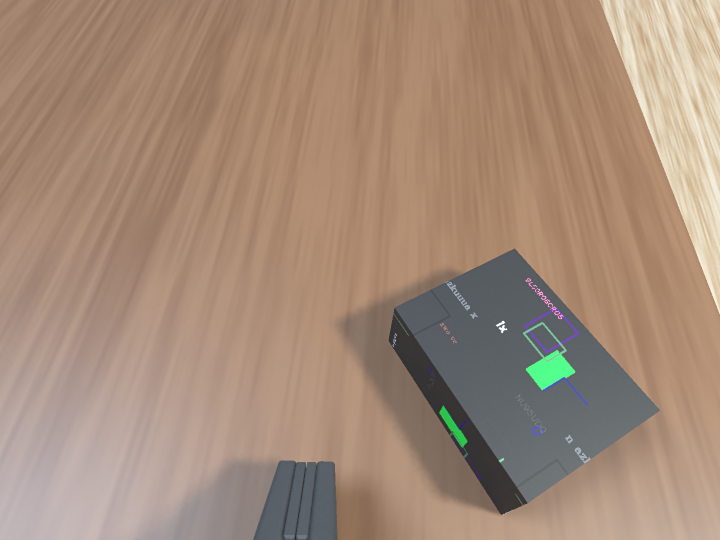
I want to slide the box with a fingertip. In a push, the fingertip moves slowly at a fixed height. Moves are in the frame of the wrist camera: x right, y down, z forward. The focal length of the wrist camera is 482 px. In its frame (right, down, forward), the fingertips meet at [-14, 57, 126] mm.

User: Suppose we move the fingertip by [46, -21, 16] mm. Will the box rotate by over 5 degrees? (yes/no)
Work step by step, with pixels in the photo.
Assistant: The push goes from [306, 486] to [470, 391].
In the photo, it goes mostly right.
The center of mass is at [508, 371]. Projected to the push's height, it's at [511, 368].
The push's line passes through the center of mass.
Pushing right, through the center of mass, slides it with almost no turn.
Answer: no
